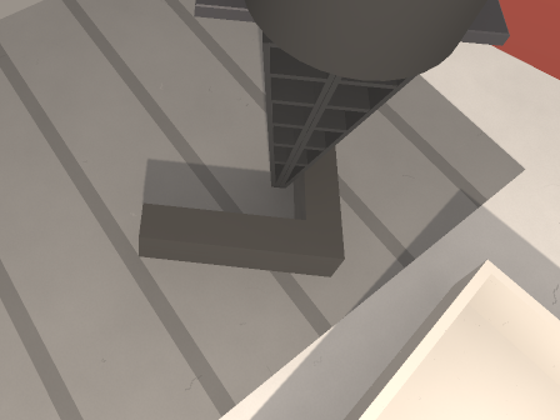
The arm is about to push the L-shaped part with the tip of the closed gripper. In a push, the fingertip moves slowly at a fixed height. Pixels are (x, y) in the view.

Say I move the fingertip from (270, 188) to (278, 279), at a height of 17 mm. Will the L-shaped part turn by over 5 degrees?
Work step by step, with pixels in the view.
In the view, it goes mostly down.
The center of mass is at (269, 214). Projected to the push's height, it's at (271, 209).
The push's line passes through the center of mass.
Pushing down, through the center of mass, slides it with almost no turn.
Answer: No
